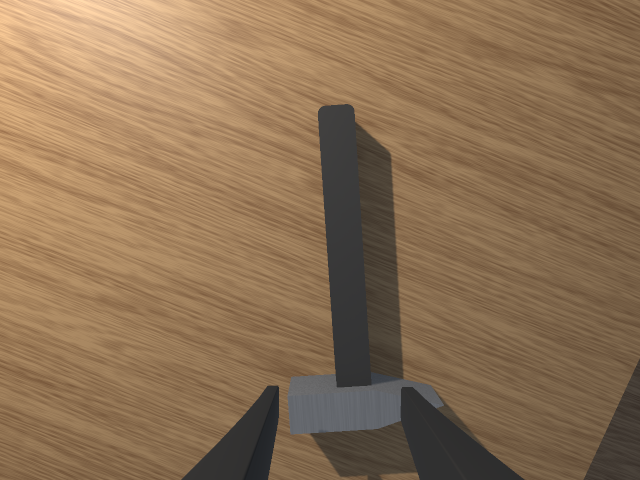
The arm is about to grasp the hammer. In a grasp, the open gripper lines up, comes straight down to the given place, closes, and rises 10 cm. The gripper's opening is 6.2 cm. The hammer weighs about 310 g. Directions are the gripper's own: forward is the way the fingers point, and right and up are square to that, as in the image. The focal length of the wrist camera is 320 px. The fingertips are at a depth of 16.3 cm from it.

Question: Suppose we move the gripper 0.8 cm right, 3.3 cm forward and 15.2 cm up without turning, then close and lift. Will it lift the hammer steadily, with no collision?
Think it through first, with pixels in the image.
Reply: Open fingertips: (301, 118) and (407, 118)
Their height above the table: 0.7 cm
Way in: clear.
The fingers overlap it by 0.9 cm from their tips.
Width at the pads: 2.0 cm
Once gripped, the pads press on it head-on.
Weight: about 310 g
Center of mass: (348, 384), 15.7 cm horizontally from the middle of where it's gripped
That's more twist than the pads can resist.
Answer: No.

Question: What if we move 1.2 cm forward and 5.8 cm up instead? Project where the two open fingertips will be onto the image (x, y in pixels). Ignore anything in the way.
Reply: (282, 283) and (397, 284)
